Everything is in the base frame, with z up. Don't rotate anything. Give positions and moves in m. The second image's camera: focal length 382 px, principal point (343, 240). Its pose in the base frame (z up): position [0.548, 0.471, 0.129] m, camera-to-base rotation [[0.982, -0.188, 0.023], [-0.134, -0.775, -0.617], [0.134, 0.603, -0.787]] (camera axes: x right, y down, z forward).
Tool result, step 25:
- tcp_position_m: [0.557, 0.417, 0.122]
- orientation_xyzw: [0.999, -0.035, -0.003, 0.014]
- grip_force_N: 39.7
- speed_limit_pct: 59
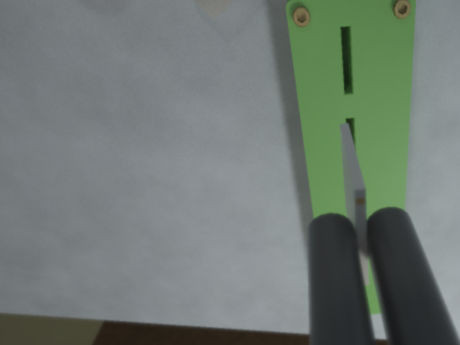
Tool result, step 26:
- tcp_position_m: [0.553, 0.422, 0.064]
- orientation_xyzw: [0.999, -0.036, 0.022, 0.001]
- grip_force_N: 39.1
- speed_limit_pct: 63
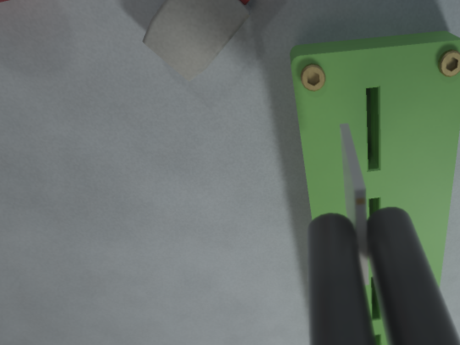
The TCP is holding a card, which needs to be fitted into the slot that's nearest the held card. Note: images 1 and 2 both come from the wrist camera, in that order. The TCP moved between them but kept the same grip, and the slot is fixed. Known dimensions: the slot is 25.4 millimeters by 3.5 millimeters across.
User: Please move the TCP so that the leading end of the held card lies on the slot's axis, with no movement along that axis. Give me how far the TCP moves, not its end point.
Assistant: [0.011, 0.000, 0.000]
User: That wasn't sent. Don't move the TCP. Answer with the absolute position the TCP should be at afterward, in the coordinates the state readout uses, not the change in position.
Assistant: [0.553, 0.422, 0.064]
